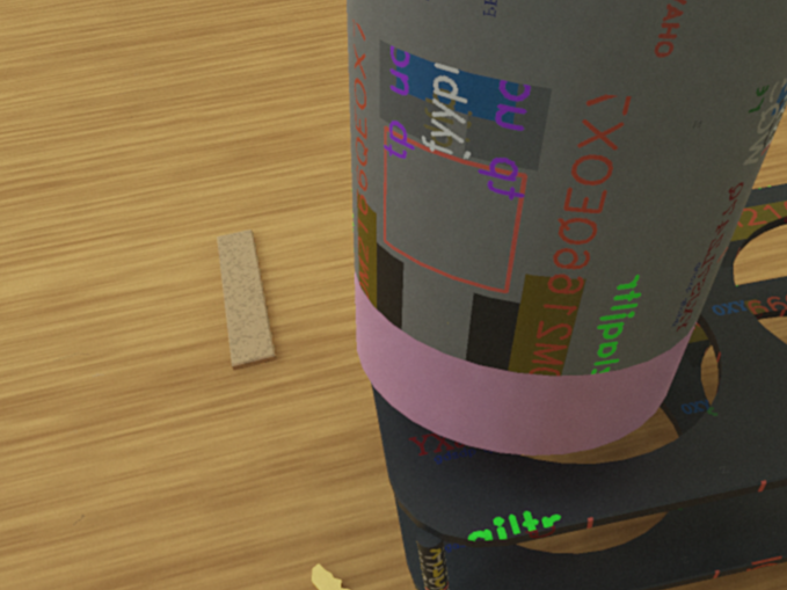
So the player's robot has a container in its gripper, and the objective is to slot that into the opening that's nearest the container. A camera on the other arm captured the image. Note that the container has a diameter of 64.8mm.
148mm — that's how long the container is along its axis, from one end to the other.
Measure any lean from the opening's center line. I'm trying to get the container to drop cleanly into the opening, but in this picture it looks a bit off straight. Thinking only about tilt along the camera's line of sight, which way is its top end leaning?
Away from the camera
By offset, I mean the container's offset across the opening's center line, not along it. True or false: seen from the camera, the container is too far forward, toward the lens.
True
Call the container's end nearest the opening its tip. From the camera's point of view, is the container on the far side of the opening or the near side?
The near side
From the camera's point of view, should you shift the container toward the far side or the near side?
The far side
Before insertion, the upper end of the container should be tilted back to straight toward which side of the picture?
Left
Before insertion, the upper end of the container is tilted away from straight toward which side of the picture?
Right
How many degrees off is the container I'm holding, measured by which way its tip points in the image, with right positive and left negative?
-7°
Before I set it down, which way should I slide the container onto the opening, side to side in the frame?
Right
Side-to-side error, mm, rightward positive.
-12.2 mm
